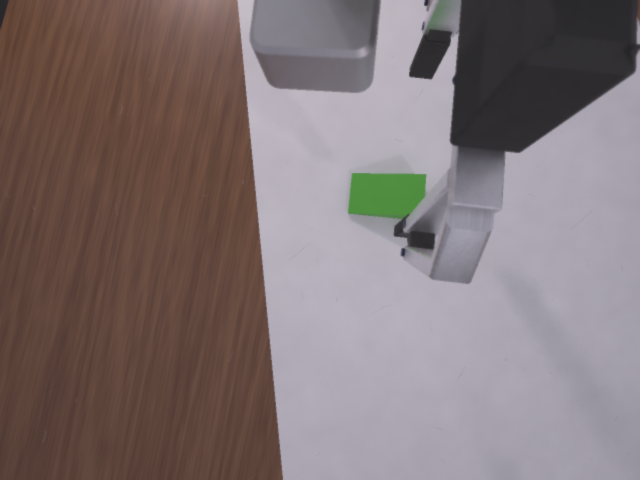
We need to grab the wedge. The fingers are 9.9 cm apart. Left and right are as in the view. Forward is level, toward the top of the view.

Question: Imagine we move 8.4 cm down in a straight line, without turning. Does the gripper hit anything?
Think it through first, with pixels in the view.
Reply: Path of the gripper's tip: (413, 150) to (391, 184)
Height above the table: 6.8 cm to -1.6 cm
After 6.9 cm, a finger hits the table at (393, 111).
Answer: Yes.
